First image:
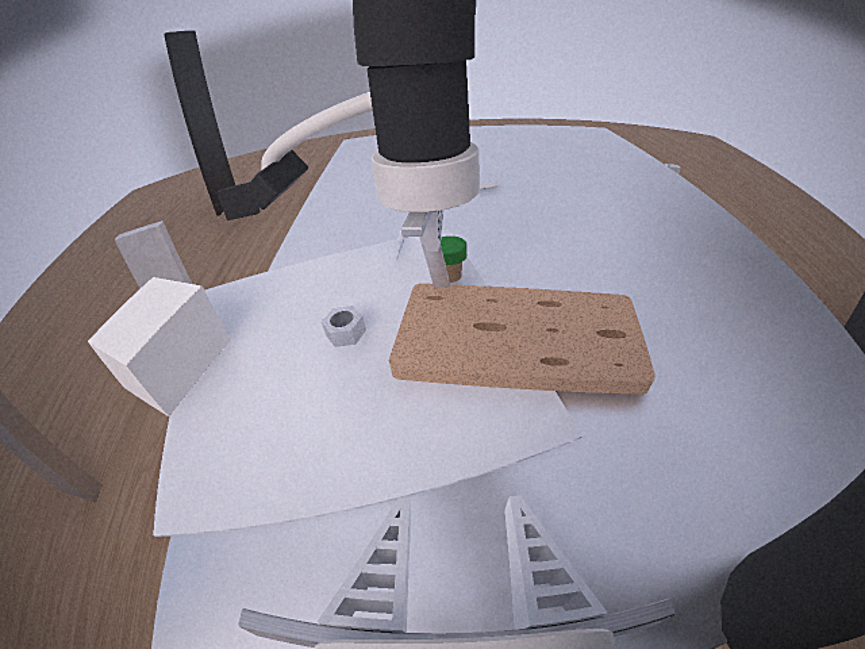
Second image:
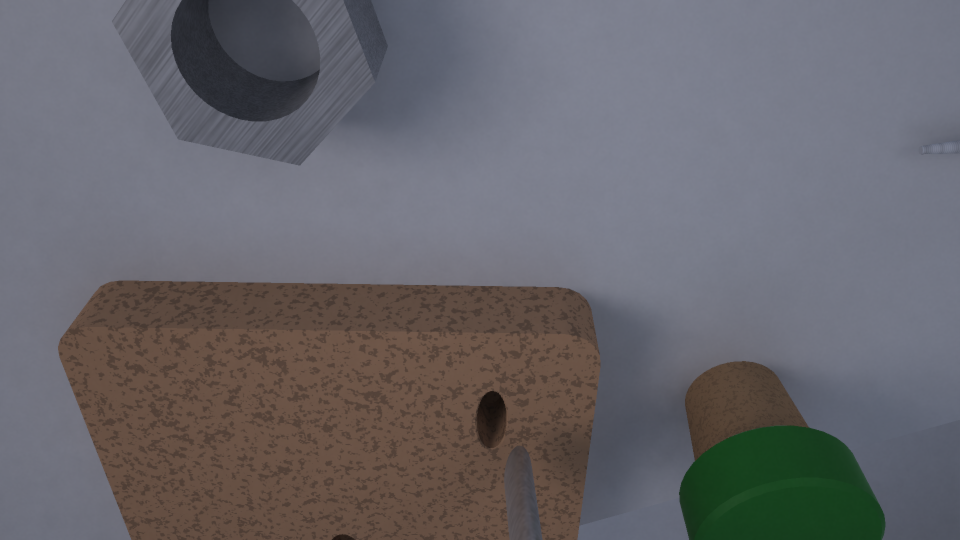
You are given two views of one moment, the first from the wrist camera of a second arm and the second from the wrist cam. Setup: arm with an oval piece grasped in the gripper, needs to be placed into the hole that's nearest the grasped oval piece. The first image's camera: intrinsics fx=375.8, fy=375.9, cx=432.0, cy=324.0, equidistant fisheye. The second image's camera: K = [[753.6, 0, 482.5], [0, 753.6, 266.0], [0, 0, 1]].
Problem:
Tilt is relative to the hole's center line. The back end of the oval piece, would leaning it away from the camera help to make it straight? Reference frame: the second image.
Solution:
Yes
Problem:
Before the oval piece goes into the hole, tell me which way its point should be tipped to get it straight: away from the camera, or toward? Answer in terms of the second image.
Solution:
Toward
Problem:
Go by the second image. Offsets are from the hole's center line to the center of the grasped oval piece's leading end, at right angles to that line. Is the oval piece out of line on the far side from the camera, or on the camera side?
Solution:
On the far side from the camera, 6.4 mm.
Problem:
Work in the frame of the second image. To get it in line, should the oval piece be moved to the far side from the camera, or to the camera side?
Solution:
To the camera side, 6.4 mm.
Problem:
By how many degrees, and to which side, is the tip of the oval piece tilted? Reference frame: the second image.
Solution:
3° to the left
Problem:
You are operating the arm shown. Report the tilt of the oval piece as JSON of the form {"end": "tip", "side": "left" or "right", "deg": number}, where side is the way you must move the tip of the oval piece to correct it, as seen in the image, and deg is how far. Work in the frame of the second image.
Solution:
{"end": "tip", "side": "right", "deg": 3}
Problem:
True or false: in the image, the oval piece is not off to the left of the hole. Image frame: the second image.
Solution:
True
